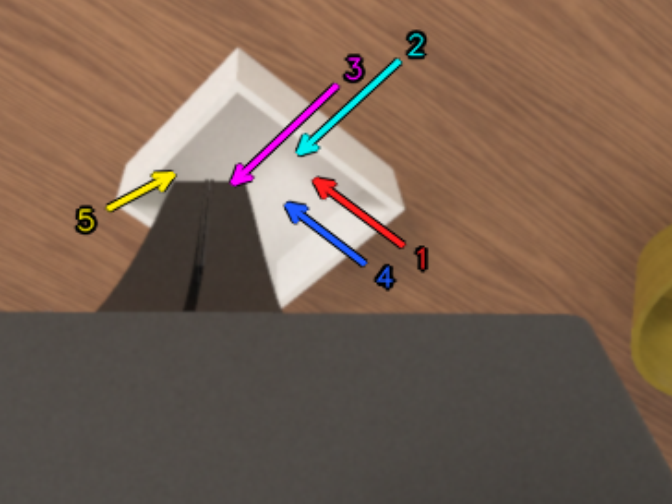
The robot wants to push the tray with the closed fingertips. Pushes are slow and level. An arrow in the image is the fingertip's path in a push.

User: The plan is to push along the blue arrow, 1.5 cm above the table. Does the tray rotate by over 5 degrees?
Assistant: No.
